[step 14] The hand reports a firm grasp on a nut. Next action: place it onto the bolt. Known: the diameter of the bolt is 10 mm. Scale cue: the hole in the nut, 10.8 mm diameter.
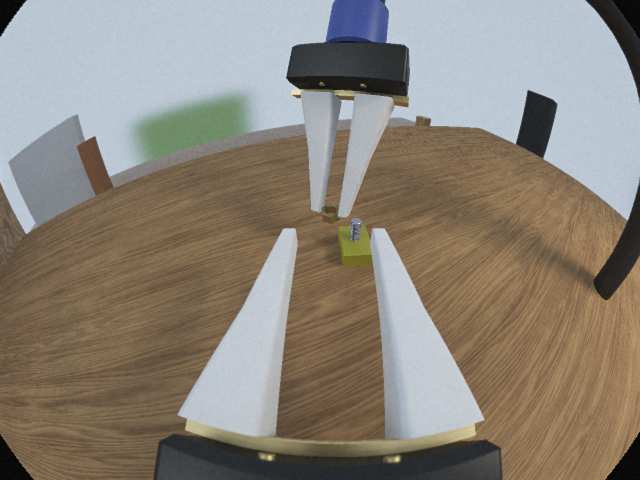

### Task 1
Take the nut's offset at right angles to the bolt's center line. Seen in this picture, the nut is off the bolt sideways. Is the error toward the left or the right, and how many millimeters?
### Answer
Toward the left, 23.4 mm
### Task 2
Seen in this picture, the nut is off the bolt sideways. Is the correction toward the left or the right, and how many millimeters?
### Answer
Toward the right, 23.4 mm
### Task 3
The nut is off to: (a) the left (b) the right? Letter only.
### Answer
a
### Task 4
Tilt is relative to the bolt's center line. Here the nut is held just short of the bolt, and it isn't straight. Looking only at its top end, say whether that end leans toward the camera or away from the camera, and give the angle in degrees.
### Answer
Toward the camera, 10°
